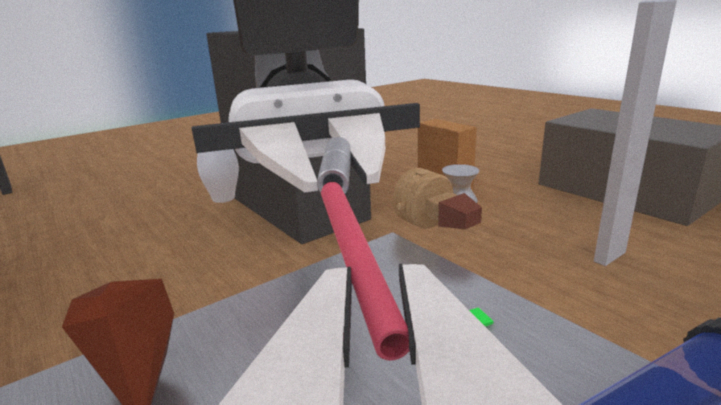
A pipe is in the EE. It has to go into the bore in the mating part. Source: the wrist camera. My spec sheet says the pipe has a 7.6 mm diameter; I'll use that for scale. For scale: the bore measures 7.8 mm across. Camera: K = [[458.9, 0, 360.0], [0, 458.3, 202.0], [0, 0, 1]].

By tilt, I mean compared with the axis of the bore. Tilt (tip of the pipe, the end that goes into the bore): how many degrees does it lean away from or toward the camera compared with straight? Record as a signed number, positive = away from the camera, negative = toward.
2°

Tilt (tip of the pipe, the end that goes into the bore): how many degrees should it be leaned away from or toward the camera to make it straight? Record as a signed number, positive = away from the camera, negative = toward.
-2°

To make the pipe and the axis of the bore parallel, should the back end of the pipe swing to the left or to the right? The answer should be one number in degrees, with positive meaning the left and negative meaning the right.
+11

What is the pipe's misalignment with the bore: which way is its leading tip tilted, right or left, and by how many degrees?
Left, 11 degrees

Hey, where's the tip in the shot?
(331, 192)

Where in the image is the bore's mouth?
(332, 184)

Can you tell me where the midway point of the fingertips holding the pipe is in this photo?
(375, 273)

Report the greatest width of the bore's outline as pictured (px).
21 px

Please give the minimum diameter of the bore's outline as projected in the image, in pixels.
19 px

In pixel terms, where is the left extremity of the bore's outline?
(322, 182)

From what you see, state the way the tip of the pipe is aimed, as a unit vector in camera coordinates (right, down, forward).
[-0.20, -0.37, 0.90]

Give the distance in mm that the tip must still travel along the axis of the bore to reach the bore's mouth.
8 mm

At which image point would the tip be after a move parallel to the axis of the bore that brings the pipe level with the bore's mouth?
(332, 184)

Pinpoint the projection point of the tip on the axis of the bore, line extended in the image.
(331, 192)
